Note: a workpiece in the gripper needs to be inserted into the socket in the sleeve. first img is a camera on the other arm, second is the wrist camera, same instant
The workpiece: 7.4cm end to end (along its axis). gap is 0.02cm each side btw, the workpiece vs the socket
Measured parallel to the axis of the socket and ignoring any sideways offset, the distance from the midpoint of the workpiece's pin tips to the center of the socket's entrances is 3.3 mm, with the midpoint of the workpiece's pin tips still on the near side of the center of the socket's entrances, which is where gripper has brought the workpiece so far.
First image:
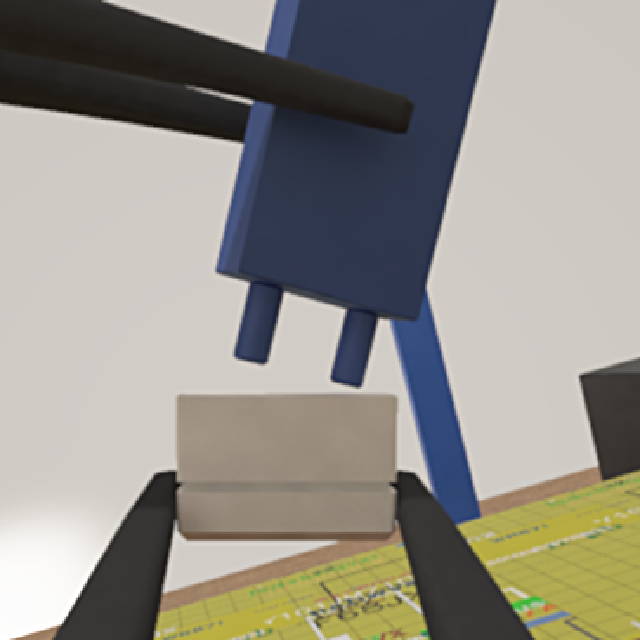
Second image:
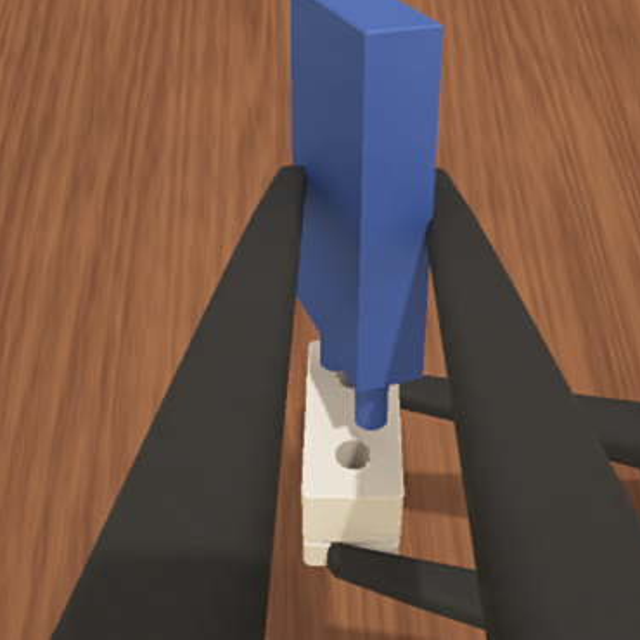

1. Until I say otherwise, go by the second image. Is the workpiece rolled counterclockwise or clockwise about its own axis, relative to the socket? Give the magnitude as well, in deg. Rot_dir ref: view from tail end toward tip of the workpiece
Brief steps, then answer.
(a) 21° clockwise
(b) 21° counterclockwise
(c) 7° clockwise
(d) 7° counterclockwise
Across its tip, its midline runs from (337,395) to (366,388)
Matched to the socket, that would run from (336,391) to (367,392)
So it's rolled about 21° counterclockwise
Answer: b

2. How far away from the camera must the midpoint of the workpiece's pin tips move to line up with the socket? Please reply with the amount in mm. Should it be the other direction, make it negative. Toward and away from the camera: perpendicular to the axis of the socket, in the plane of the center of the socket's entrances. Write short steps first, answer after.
The second image: tip at (352,391), socket at (352,412)
The first image: tip at (298,374), socket at (285,393)
Let g be the gap along the axis, d the offset away from the second image's camera, and s the offset to the right in the second image
s ≈ -0.2 mm
In the second image it looks 3.7 mm out along the axis: 0.61 g + 0.79 d = 3.7
In the first image it looks 3.3 mm out along the axis: 1.0 g - 0.02 s = 3.3
Solving: g = 3.3 mm, d = 2.1 mm
Answer: -2.1

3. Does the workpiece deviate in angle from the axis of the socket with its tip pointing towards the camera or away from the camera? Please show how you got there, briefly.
If it were straight, the workpiece would be seen about 39° from end-on
It's seen about 52° from end-on
Its tail end leans 52 - 39 = 13° away from the camera, so its tip points towards the camera
Answer: Towards

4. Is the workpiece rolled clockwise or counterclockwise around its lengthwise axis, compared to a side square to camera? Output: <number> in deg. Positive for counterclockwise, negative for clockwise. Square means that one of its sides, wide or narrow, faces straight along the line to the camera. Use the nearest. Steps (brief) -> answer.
Across its tip, its midline runs from (337,395) to (366,388)
Square to the camera, that would run from (336,391) to (367,392)
So it's rolled about 22° counterclockwise
Answer: +22

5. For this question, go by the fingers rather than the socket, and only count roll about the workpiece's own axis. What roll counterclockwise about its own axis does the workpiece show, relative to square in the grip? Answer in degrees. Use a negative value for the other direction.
+21

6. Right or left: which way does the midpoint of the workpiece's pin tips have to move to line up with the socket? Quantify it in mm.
Right, 0.2 mm

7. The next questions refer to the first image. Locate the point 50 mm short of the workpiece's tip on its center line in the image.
(368,76)

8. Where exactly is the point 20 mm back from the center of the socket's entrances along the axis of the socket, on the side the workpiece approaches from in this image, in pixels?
(286,273)

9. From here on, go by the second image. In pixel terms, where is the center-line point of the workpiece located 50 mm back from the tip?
(357,145)

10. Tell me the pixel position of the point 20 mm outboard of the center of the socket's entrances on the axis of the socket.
(354,339)

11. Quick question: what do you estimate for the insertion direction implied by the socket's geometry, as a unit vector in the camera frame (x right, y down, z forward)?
[0.00, 0.79, 0.61]

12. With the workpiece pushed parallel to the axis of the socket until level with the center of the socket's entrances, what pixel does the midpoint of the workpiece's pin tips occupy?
(351,403)

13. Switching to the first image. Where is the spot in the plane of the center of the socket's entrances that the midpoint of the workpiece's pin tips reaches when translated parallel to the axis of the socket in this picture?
(298,393)

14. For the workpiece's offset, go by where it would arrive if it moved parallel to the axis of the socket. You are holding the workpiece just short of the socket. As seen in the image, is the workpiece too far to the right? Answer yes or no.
Yes
